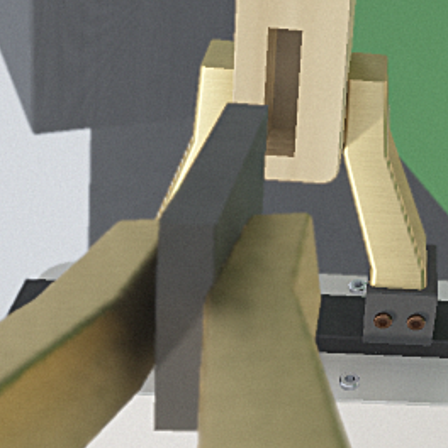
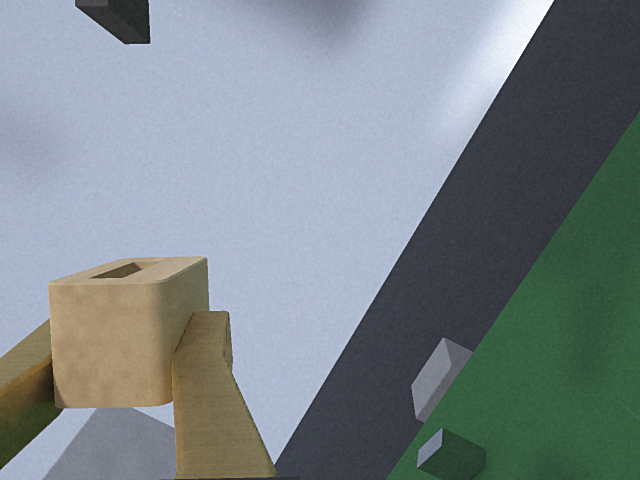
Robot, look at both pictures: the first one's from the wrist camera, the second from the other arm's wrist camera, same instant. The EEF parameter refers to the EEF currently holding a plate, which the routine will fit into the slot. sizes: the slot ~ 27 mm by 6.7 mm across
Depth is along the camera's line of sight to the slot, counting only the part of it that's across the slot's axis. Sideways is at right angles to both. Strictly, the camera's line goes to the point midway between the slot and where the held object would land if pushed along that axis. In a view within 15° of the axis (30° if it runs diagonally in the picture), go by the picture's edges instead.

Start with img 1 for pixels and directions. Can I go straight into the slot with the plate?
Yes. It's lined up and straight, so slide it straight in.
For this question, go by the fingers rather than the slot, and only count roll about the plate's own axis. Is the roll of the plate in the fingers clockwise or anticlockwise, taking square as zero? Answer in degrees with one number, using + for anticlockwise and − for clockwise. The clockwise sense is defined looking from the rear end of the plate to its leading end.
-9
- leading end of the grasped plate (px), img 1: (244, 184)
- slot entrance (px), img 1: (281, 93)
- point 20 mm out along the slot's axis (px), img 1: (268, 124)
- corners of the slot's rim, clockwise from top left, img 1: (268, 27), (302, 30), (294, 157), (261, 154)
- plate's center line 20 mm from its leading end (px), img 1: (221, 238)
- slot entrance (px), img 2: (128, 269)
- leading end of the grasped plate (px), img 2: (117, 27)
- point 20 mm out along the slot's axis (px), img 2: (124, 174)
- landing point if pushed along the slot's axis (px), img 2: (128, 269)
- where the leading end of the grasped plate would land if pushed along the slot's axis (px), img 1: (281, 93)
